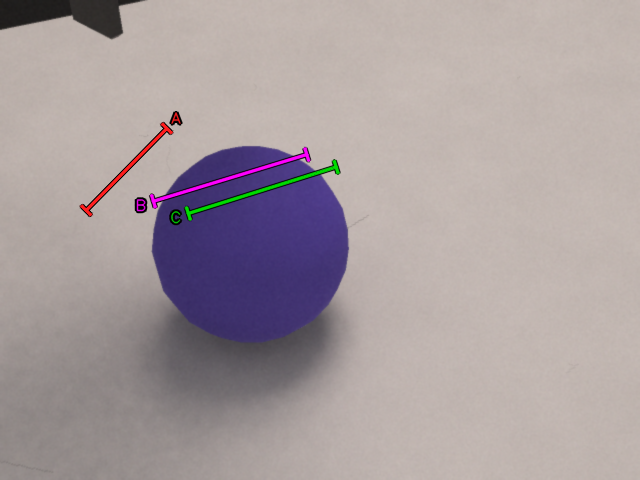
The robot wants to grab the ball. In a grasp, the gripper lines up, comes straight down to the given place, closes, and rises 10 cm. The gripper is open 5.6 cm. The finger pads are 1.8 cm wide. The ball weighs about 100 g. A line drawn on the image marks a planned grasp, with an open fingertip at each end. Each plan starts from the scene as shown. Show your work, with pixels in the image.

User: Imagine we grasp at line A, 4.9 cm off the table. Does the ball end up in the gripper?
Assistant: Open fingertips: (86, 210) and (166, 128)
Way in: clear.
Between the pads: nothing. They close 1.3 cm to the side of it.
Answer: No

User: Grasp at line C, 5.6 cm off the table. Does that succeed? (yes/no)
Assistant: Open fingertips: (188, 213) and (336, 167)
Way in: a finger hits the ball at (186, 200).
Answer: no
